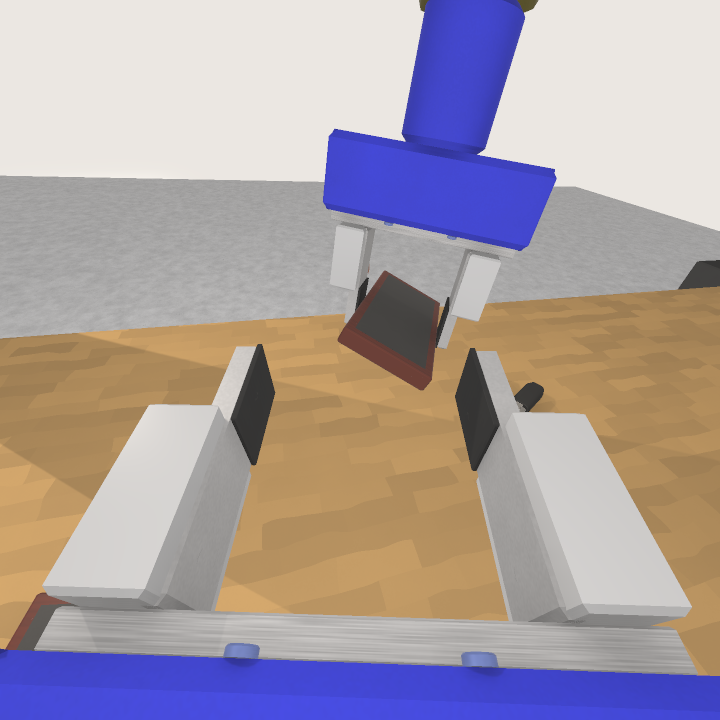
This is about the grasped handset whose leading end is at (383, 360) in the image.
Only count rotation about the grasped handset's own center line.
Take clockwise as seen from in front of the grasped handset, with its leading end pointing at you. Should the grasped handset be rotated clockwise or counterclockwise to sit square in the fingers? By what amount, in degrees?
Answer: 17.8 degrees counterclockwise

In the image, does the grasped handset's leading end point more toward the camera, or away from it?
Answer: Toward
